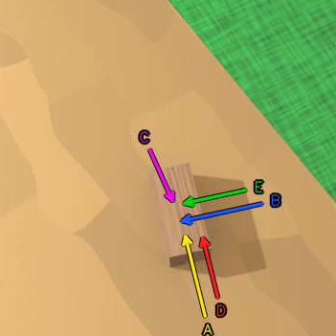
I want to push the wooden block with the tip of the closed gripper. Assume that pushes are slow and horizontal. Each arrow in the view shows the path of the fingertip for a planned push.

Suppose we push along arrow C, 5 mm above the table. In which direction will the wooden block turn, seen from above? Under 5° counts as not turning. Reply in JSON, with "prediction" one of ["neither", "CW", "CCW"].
{"prediction": "neither"}
